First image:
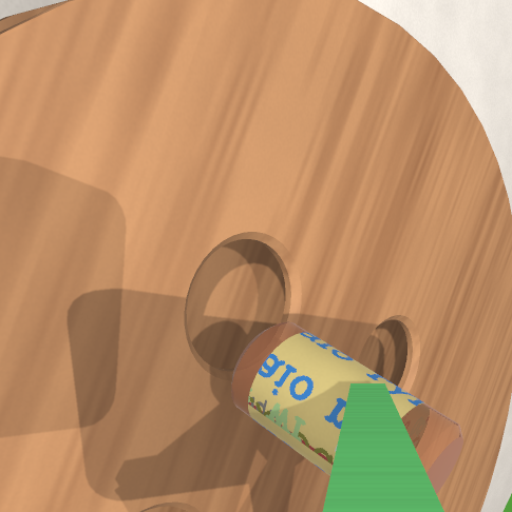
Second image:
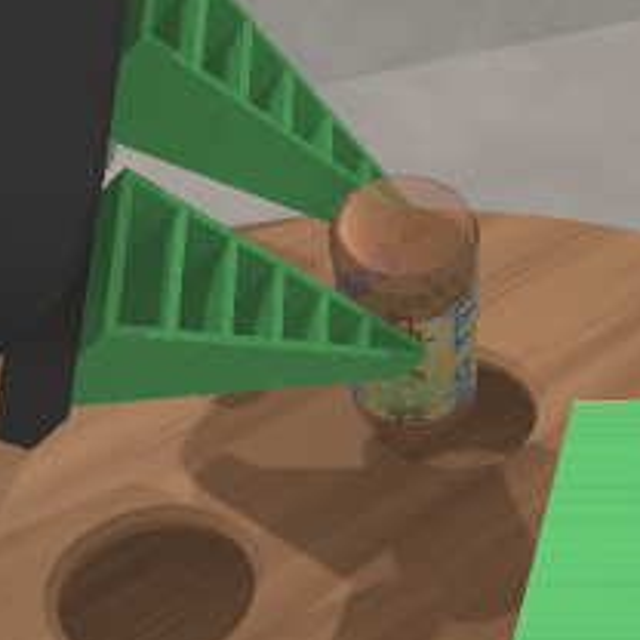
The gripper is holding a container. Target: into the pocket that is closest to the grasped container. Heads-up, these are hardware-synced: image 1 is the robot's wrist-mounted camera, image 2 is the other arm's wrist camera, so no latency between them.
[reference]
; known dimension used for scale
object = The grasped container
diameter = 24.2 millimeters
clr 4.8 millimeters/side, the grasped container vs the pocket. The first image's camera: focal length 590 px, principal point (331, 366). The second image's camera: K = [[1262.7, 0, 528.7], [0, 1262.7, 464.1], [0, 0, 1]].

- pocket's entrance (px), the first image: (248, 308)
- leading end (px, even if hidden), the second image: (413, 389)
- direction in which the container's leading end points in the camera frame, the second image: [-0.05, 0.48, 0.88]
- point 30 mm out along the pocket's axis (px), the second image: (455, 284)

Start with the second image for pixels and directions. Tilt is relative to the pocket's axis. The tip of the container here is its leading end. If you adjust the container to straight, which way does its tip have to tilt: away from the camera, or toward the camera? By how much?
Toward the camera, 16 degrees

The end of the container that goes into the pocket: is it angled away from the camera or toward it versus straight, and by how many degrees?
Away from the camera, 16°
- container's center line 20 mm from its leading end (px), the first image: (326, 406)

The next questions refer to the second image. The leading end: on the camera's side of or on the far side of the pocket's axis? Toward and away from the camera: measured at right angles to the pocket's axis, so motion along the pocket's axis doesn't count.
camera's side

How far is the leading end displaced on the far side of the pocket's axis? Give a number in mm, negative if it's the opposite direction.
-7.9
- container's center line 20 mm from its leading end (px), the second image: (409, 330)
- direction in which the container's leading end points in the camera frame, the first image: [-0.76, -0.48, 0.43]
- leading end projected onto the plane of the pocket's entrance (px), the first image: (233, 351)

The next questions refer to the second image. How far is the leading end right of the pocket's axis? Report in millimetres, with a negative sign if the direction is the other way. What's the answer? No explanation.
-8.2
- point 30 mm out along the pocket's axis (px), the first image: (338, 336)
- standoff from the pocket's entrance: 11.0 mm
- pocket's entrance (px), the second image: (454, 403)
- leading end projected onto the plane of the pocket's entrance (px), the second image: (414, 430)
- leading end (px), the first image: (263, 363)
